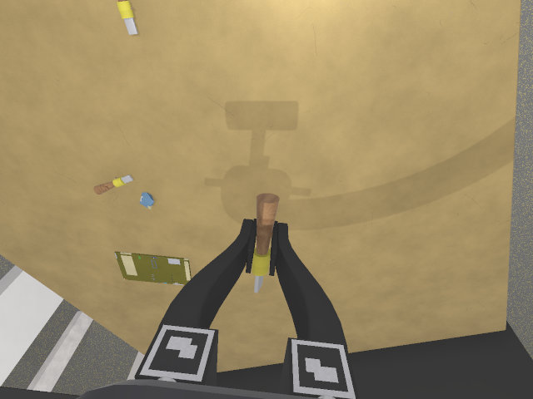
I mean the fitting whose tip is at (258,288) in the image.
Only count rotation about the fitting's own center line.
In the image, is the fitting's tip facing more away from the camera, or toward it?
away
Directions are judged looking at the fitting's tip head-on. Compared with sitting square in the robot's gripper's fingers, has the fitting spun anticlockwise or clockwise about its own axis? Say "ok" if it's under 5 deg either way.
anticlockwise
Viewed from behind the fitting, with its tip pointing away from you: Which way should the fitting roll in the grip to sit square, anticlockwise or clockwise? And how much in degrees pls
17 deg anticlockwise
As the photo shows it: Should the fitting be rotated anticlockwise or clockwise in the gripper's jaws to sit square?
anticlockwise
